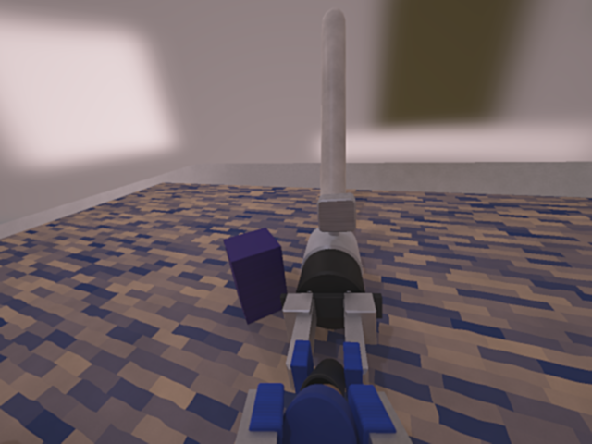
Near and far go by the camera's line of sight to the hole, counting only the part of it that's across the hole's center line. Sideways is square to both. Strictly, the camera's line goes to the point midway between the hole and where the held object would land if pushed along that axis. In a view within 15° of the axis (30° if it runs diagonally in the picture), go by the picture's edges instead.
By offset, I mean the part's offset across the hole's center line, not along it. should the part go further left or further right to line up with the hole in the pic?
further left
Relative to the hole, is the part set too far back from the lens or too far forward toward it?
Too far forward toward the lens, 2.5 mm.
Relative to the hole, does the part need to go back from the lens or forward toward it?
Back from the lens, 2.5 mm.
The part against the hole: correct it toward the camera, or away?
away
